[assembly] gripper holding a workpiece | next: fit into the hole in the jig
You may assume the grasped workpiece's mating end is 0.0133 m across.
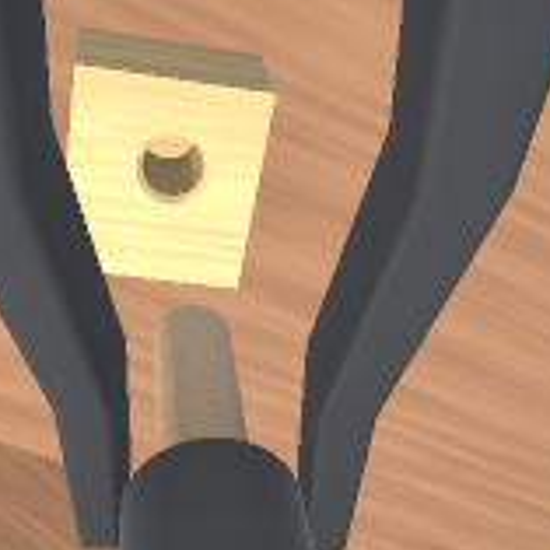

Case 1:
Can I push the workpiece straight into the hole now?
Yes. It's lined up and straight, so guide it straight in.
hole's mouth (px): [173, 168]
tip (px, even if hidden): [191, 333]
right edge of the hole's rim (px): [204, 164]
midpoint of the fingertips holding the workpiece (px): [213, 503]
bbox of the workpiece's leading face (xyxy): [163, 309, 218, 357]
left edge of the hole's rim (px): [142, 171]
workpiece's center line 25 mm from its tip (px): [200, 416]
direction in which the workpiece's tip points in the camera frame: [-0.07, -0.63, 0.77]
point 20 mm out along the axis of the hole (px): [177, 203]
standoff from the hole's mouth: 75.8 mm
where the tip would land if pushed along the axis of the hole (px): [173, 168]
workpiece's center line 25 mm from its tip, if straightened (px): [200, 415]
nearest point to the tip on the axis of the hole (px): [192, 333]
